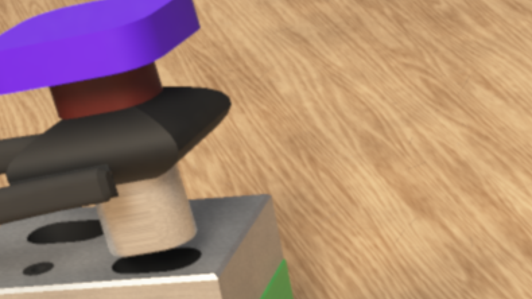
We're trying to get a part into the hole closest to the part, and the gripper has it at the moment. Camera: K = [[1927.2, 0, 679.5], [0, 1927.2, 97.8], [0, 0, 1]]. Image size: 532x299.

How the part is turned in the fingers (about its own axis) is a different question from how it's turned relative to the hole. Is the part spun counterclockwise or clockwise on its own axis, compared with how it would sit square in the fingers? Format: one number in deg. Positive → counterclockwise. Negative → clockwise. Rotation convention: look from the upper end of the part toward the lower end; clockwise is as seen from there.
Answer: -3

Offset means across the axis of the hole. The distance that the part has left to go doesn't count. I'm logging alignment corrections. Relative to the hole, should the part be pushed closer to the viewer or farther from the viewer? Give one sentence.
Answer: It should be pushed farther from the viewer.

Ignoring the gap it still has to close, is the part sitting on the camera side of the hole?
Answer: Yes

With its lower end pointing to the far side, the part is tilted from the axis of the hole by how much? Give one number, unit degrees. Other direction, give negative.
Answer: -6

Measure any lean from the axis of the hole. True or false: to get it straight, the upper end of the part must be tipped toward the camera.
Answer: True

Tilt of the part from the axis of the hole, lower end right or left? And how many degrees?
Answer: Right, 4°

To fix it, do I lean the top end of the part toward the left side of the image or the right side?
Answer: Right side

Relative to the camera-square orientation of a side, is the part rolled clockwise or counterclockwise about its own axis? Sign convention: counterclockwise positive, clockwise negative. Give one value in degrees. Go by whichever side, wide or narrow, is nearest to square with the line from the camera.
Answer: -26

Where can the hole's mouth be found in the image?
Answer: (156, 260)

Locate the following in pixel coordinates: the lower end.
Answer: (154, 243)

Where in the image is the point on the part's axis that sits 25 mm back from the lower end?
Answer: (132, 172)

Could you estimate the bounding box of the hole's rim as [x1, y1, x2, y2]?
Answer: [111, 247, 201, 274]

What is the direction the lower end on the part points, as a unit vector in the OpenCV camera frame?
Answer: [0.21, 0.94, 0.27]

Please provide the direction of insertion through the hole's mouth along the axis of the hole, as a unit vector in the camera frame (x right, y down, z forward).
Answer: [0.10, 0.93, 0.35]

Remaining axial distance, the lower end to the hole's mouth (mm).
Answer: 7.2 mm

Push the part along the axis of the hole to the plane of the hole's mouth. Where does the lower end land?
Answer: (158, 263)

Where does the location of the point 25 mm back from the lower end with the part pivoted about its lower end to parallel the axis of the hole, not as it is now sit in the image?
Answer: (139, 173)
